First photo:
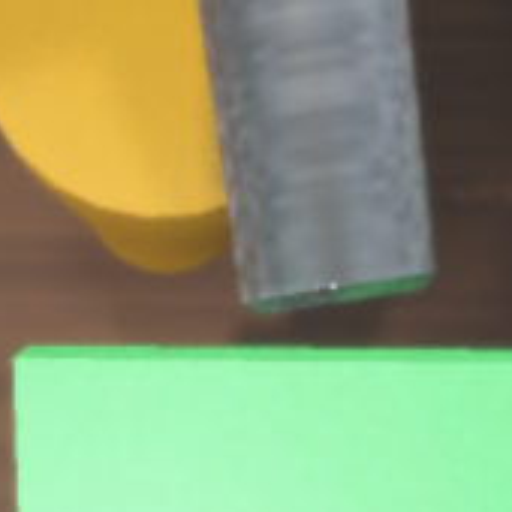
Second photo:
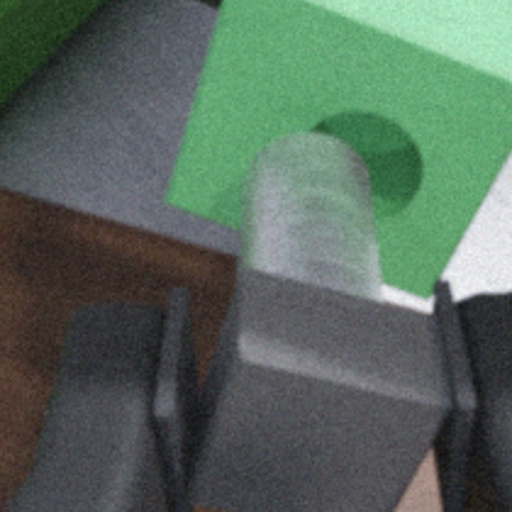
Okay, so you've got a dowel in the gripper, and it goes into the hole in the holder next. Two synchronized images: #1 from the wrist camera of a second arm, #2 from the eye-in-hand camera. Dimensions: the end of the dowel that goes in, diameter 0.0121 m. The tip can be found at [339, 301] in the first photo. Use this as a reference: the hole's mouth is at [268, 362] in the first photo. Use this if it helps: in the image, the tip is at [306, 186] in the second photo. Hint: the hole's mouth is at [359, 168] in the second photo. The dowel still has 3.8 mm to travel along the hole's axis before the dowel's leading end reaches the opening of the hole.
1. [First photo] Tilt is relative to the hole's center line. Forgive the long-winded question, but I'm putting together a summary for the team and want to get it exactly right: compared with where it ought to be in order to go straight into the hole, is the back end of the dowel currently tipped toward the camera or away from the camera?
Toward

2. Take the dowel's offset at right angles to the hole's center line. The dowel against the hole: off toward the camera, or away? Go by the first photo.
away

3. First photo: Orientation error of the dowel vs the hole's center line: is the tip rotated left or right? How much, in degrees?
Right, 9°

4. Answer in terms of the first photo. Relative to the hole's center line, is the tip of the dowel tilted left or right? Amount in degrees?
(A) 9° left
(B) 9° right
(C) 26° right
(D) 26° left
B

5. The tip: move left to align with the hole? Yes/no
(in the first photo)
Yes

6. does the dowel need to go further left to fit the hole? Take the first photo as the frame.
yes
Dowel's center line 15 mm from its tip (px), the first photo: [305, 37]
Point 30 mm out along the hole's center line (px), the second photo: [309, 371]
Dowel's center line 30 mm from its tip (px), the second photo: [312, 392]
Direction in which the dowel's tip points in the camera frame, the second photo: [0.01, -0.66, 0.75]
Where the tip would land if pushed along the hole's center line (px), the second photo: [312, 165]
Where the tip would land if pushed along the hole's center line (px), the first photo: [338, 364]

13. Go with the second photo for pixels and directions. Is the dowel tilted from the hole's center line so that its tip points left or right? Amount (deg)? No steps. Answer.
Left, 10°
